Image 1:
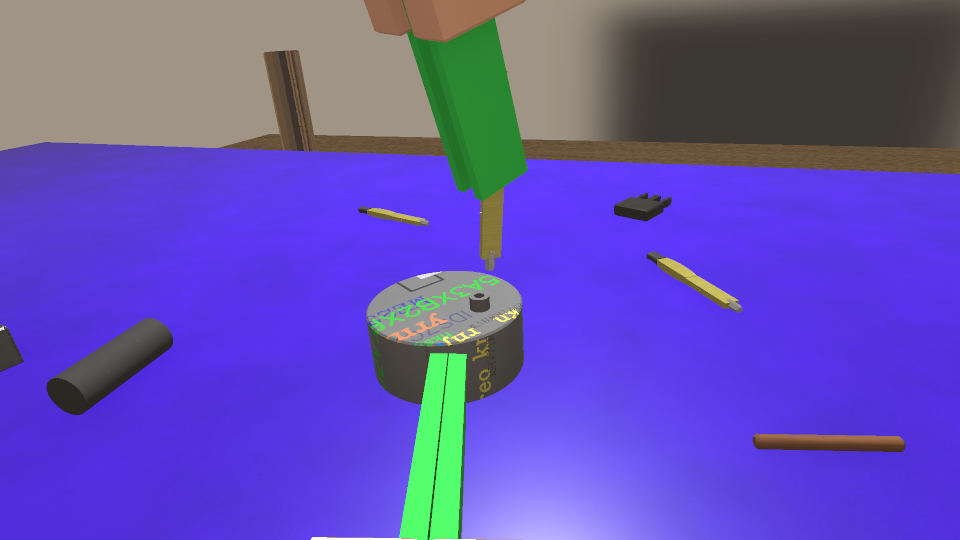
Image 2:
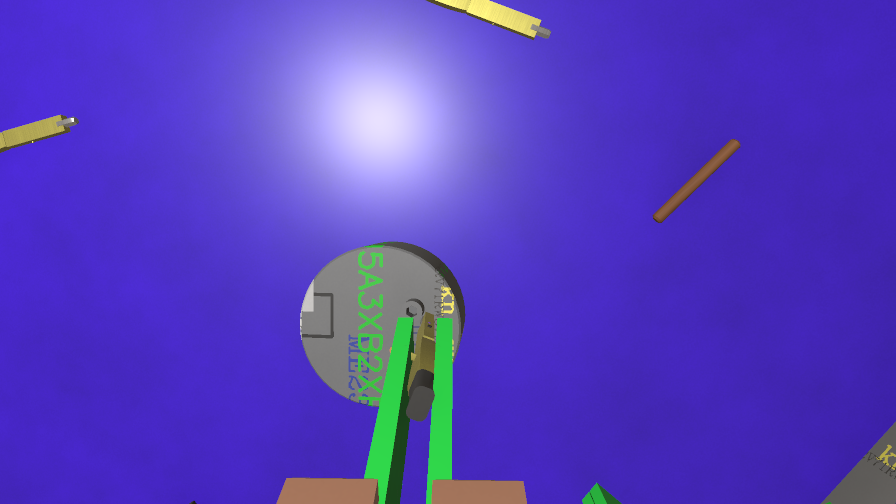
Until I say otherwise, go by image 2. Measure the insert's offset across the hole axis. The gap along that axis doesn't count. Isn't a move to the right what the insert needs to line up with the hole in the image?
No
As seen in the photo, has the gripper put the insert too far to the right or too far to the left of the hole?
It has put it too far to the right.
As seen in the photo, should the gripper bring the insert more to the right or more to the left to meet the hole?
It should bring it more to the left.
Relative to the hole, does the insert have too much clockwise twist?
Yes.
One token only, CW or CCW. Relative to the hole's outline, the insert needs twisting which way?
CCW
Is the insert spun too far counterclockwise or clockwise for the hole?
Clockwise
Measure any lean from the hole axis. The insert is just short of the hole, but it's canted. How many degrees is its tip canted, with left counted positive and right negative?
+7°
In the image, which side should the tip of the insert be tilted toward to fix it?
Right
